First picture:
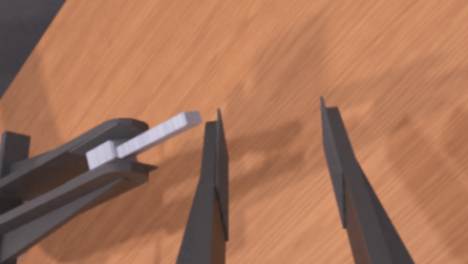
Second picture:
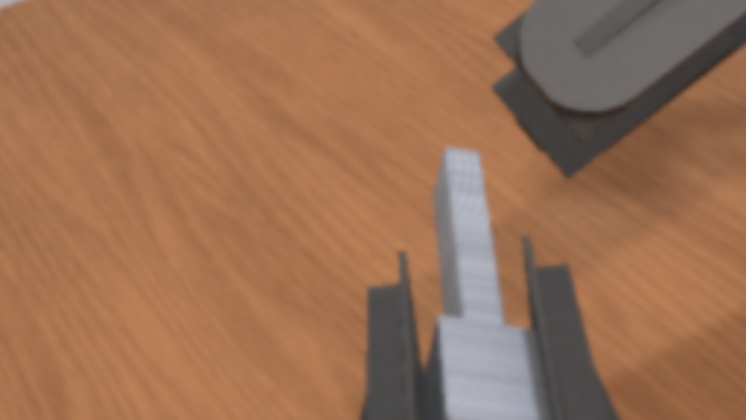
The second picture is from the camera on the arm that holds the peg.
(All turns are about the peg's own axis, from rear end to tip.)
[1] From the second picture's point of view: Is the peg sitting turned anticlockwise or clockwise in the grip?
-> clockwise

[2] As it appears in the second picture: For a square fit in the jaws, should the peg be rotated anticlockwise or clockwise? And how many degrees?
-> 18° anticlockwise

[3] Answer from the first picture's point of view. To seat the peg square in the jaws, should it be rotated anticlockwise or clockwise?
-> clockwise
